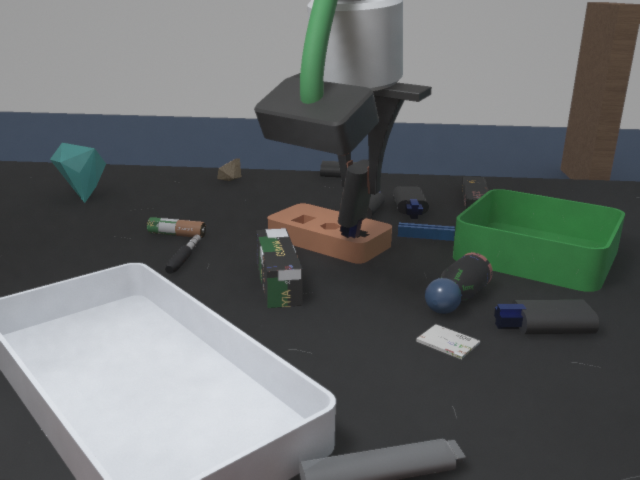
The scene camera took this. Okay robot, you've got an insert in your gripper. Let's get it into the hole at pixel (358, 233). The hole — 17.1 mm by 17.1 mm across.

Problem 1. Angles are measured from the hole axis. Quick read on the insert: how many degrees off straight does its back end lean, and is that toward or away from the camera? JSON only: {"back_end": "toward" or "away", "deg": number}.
{"back_end": "toward", "deg": 10.4}
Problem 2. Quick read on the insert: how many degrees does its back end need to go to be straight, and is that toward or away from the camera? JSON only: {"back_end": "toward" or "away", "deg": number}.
{"back_end": "away", "deg": 10.4}
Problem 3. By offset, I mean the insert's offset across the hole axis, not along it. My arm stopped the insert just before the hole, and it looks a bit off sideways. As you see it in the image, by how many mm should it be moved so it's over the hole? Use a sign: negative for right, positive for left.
-7.7 mm
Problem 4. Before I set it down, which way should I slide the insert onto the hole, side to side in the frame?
Right
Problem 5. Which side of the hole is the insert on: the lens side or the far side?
the lens side
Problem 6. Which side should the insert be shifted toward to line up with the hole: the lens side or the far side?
the far side
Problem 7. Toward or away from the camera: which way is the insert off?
Toward the camera
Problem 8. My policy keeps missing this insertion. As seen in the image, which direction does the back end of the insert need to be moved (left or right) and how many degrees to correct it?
Left, 7.8 degrees
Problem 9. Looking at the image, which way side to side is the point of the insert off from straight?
Left
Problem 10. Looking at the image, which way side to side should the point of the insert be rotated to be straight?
Right
